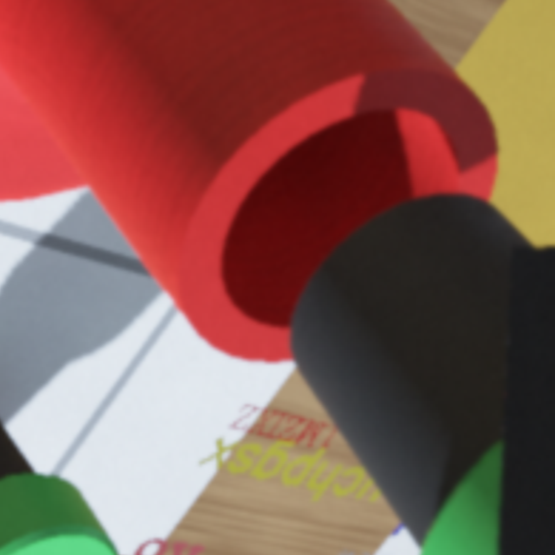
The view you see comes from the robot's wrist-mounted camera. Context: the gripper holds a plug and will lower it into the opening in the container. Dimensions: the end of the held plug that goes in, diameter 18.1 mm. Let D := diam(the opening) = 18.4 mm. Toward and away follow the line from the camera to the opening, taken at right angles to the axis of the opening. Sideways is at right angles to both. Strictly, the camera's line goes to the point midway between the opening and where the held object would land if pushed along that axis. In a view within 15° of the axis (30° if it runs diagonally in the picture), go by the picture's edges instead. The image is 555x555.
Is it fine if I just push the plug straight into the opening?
Yes. It's lined up and straight, so slide it straight in.
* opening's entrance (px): [341, 221]
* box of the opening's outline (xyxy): [220, 109, 459, 328]
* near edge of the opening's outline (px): [284, 152]
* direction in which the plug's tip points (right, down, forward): [-0.47, -0.62, 0.63]
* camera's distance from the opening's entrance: 16.9 cm
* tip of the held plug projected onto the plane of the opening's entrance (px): [341, 221]
